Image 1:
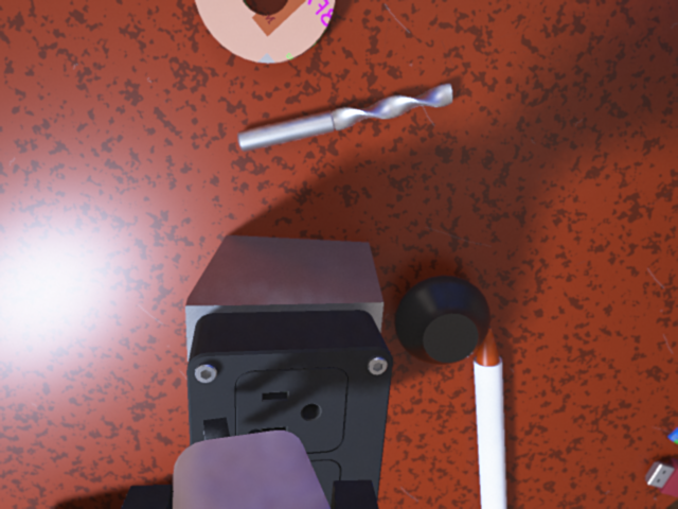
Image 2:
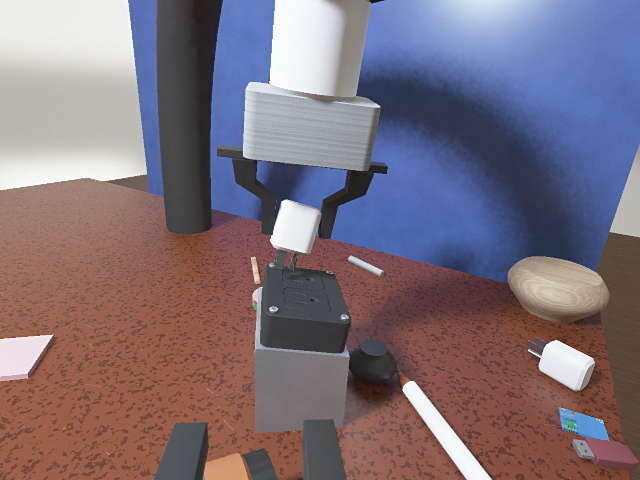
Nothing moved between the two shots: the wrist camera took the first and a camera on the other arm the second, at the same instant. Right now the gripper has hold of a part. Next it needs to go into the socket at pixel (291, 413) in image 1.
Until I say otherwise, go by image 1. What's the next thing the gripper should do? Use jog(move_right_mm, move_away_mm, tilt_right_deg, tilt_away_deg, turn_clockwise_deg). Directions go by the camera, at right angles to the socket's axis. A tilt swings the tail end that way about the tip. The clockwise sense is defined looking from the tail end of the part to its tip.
jog(17.2, -1.0, -8, 9, 0)

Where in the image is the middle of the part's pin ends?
(233, 438)

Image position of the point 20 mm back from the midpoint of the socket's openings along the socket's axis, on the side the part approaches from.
(298, 460)

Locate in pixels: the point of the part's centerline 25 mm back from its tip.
(244, 492)

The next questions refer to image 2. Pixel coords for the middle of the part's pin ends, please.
(283, 269)

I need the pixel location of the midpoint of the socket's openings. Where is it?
(302, 278)

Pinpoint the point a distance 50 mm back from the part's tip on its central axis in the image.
(301, 208)

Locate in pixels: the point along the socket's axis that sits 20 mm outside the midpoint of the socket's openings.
(307, 256)

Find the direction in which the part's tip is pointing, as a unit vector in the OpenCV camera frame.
[-0.29, 0.94, 0.15]

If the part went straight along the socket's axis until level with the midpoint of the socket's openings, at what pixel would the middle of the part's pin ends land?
(282, 277)

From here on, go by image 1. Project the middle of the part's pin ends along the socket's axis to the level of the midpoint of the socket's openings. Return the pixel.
(234, 422)

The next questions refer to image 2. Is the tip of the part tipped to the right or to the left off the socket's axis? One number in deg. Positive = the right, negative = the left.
-6

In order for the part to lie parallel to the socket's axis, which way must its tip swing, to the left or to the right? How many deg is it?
Right, 6°
